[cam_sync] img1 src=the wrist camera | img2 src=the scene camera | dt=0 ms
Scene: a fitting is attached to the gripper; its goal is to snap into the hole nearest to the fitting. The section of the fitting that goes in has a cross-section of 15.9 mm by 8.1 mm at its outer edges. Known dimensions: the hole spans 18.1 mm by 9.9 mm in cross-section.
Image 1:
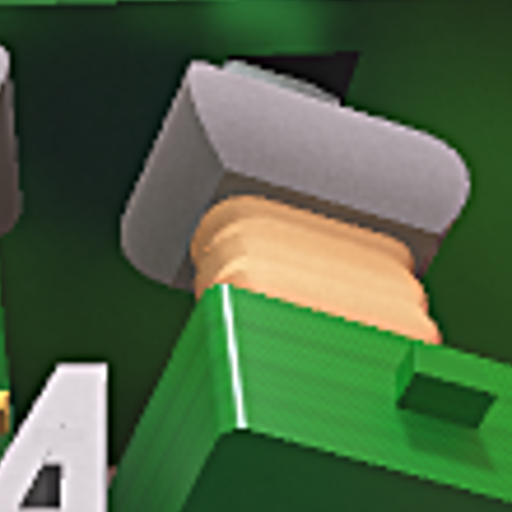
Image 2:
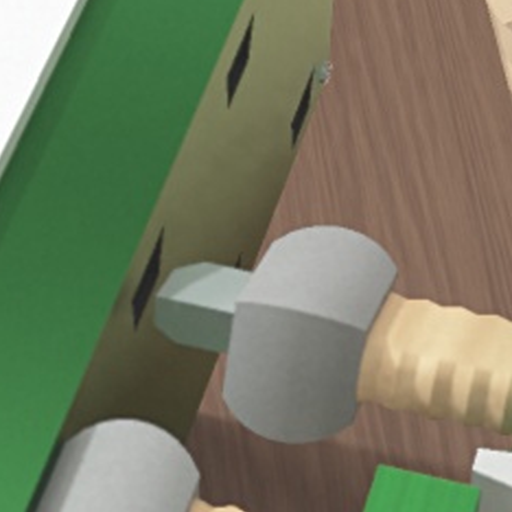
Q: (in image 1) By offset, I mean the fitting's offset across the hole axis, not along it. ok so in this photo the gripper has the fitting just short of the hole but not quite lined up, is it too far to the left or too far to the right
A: too far to the left

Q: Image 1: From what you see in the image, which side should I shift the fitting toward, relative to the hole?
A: The right

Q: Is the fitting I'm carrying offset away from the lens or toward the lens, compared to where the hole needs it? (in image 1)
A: It's offset toward the lens.

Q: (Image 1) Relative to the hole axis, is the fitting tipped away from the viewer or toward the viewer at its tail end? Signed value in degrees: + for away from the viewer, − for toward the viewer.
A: -1

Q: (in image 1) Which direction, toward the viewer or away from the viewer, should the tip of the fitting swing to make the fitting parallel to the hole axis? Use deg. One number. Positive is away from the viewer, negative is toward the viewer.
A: -1

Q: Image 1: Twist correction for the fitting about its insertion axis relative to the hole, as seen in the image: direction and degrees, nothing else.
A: counterclockwise 22°

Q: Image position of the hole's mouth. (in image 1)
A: (293, 85)

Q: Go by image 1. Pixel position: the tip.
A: (266, 89)

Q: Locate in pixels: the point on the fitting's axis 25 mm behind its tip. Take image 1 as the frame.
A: (291, 205)

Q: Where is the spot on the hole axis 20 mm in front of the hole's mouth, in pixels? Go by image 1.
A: (316, 172)

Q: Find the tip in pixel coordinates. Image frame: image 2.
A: (163, 298)

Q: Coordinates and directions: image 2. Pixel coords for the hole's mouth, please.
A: (147, 282)

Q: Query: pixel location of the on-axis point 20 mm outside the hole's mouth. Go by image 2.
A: (268, 310)

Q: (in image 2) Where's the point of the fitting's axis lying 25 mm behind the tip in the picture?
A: (315, 332)

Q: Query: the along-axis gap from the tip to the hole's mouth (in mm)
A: 4

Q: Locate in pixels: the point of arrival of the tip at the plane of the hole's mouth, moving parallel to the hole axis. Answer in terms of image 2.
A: (140, 293)

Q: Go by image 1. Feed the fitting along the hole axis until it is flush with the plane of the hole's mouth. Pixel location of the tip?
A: (262, 75)

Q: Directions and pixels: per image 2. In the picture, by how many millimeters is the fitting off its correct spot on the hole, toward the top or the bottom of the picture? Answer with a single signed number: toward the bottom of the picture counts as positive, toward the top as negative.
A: +2 mm
